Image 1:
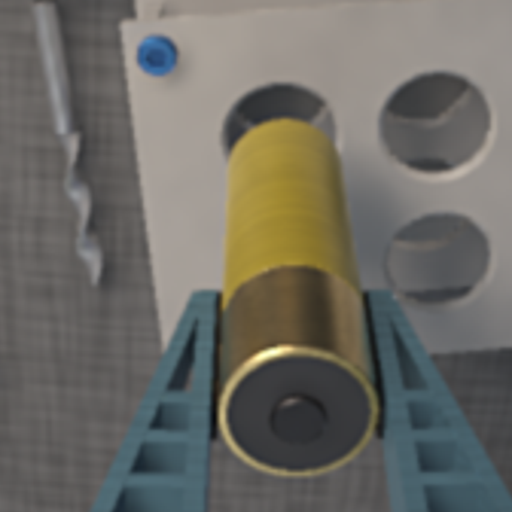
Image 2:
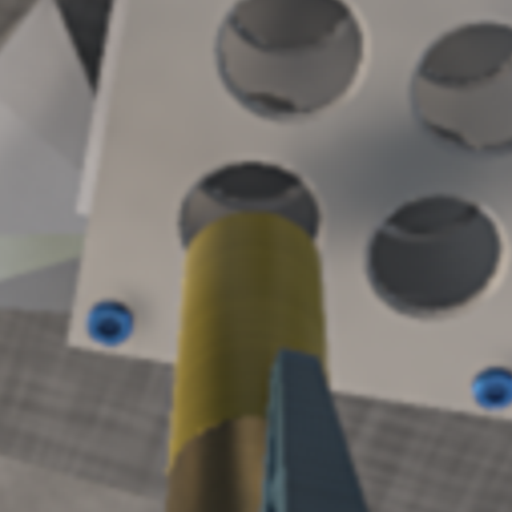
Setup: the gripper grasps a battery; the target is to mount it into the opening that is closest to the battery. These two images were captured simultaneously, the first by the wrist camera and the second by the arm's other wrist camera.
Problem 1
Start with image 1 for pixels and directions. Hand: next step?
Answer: It's lined up and straight, so slide it straight in.
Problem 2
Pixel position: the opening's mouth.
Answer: (282, 139)
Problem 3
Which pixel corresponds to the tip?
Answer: (285, 171)
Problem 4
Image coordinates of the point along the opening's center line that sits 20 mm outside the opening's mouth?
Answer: (284, 191)
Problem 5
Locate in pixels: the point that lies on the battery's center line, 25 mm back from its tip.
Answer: (289, 246)
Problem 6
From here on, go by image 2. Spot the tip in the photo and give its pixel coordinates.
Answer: (252, 270)
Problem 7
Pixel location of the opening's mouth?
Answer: (252, 225)
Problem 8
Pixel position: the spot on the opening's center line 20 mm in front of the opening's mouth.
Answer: (252, 300)
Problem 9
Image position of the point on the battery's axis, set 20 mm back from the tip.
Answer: (252, 354)
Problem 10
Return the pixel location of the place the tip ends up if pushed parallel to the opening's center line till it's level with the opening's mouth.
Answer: (253, 223)
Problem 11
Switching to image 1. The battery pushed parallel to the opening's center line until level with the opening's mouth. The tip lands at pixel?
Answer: (283, 138)
